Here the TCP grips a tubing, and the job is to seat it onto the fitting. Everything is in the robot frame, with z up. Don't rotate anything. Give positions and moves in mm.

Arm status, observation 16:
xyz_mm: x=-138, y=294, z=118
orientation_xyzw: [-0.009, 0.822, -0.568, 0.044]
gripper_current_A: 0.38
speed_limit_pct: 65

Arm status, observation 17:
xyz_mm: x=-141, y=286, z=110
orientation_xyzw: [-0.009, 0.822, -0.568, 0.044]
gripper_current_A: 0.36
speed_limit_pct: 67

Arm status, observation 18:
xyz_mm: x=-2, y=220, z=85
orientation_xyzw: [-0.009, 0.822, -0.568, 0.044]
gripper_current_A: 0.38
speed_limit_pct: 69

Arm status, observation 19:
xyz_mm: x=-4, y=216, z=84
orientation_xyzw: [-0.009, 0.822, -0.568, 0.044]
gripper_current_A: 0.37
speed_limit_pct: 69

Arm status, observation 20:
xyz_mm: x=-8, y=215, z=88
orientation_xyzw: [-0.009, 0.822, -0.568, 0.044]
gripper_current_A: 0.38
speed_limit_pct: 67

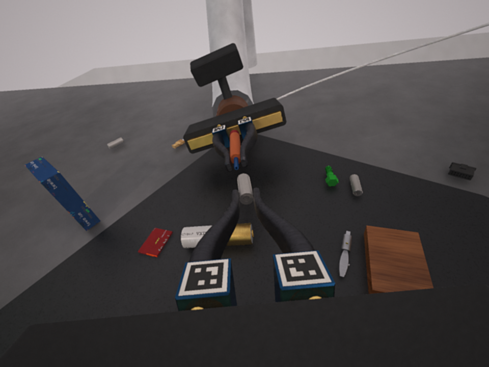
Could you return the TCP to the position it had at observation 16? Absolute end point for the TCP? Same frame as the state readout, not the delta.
x=-138, y=294, z=118
